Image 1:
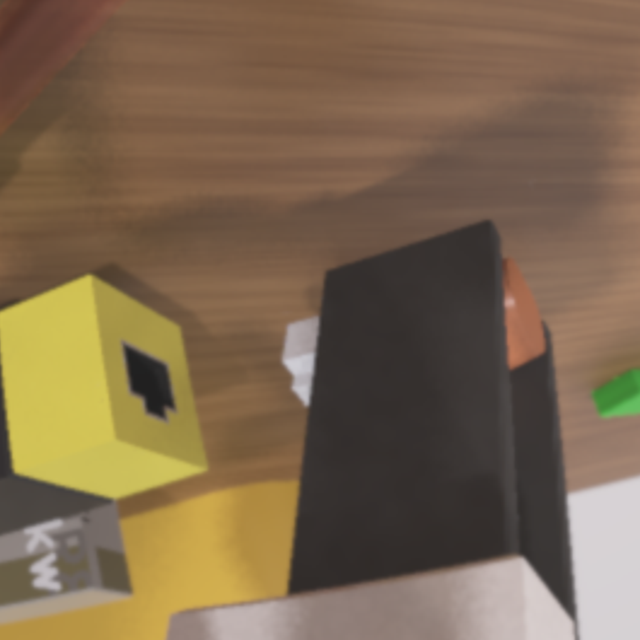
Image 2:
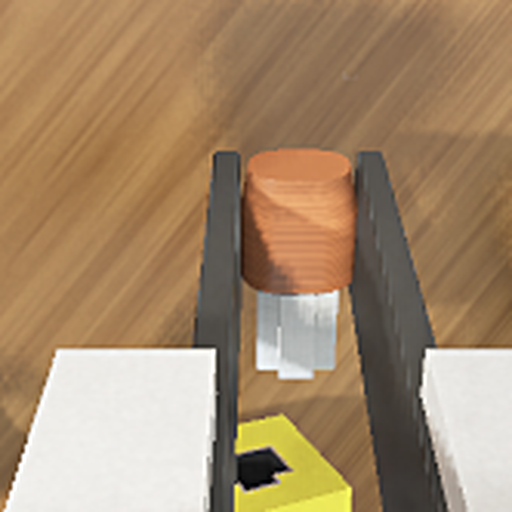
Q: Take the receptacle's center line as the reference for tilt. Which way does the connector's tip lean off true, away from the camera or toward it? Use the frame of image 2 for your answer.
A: Away

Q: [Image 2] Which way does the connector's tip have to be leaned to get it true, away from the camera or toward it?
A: Toward

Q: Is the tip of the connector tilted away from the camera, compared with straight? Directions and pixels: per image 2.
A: Yes

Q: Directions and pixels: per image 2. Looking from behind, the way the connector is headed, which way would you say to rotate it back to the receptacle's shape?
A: Counterclockwise.

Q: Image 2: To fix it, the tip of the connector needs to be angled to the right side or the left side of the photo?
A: It needs to be angled to the left side.

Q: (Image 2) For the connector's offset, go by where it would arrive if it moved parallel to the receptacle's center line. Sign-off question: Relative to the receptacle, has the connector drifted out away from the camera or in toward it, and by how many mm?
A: In toward the camera, 1.4 mm

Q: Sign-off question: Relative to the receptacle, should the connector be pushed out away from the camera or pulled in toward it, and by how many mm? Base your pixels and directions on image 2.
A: Out away from the camera, 1.4 mm

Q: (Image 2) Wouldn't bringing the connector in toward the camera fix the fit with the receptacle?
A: No

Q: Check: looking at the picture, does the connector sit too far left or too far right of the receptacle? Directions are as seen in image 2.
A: Too far right
